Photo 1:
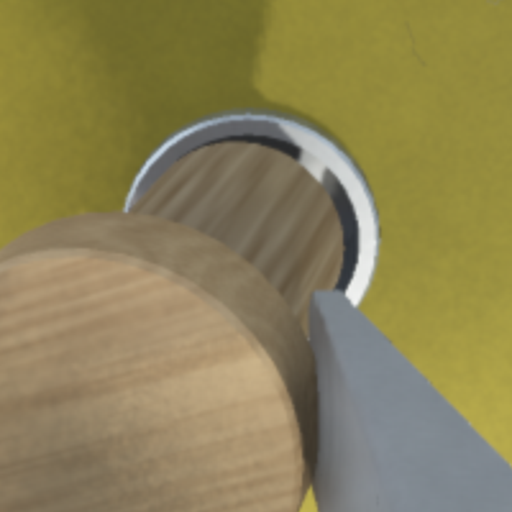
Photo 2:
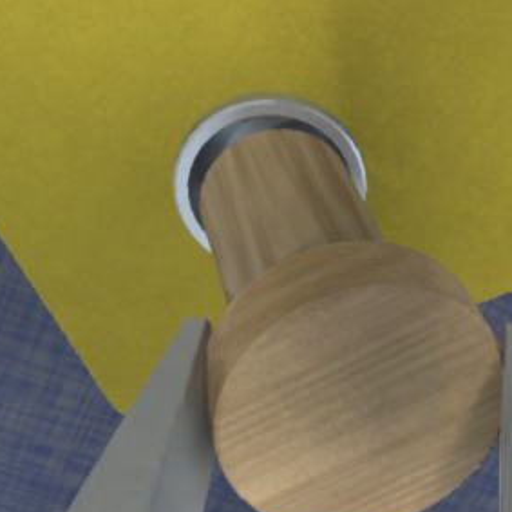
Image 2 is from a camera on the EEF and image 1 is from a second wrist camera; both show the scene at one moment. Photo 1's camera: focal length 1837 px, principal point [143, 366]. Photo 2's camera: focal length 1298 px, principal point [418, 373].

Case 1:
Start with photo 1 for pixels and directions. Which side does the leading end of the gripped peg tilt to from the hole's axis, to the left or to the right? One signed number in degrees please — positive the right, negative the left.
9
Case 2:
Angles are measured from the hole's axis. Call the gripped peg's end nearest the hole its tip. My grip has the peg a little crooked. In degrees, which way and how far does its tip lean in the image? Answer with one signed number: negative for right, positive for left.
-9°
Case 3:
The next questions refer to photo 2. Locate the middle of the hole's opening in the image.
[270, 190]
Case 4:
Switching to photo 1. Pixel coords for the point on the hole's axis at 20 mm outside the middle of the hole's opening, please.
[236, 309]
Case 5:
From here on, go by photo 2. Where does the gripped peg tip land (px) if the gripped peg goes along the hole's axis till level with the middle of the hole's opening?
[276, 194]
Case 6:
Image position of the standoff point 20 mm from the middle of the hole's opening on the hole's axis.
[274, 266]
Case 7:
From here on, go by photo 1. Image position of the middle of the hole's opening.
[249, 242]
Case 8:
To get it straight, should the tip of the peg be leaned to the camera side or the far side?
Lean it 2° to the far side.
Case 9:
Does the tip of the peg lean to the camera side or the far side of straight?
It leans to the camera side, by 2°.
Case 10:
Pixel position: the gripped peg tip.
[240, 242]
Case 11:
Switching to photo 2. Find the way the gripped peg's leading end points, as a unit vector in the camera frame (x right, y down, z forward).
[-0.27, -0.56, 0.79]
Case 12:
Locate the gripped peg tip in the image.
[276, 200]
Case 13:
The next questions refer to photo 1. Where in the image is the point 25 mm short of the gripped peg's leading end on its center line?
[178, 330]
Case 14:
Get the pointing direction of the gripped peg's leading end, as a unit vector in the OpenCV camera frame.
[0.27, -0.37, 0.89]
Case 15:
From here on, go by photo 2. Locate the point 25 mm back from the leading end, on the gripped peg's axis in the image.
[315, 294]
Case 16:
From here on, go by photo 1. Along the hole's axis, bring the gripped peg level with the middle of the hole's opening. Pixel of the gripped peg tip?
[241, 237]
